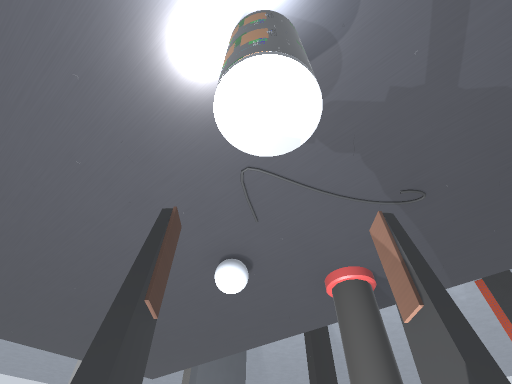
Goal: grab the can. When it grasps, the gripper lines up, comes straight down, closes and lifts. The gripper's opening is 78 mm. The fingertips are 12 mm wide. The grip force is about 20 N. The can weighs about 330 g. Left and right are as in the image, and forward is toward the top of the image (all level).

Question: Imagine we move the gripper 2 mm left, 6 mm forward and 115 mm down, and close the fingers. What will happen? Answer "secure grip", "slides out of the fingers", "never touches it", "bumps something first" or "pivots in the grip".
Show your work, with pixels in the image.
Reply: Open fingertips: (209, 88) and (321, 91)
Their height above the table: 90 mm
Way in: clear.
The fingers overlap it by 32 mm from their tips.
Width at the pads: 65 mm
Once gripped, the pads press on it head-on.
Weight: about 330 g
Center of mass: (265, 75), 1 mm horizontally from the middle of where it's gripped
The pads can hold that.
Answer: secure grip

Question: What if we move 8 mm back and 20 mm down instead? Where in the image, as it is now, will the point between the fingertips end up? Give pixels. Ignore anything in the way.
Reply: (274, 199)

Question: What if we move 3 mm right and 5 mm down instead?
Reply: (284, 210)

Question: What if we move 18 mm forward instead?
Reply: (279, 184)

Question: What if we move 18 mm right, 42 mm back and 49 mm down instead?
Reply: (297, 205)

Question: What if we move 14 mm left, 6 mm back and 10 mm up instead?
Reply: (240, 246)

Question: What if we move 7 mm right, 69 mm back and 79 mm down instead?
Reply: (276, 203)

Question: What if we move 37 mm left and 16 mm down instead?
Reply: (192, 191)

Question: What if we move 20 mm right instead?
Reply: (325, 218)
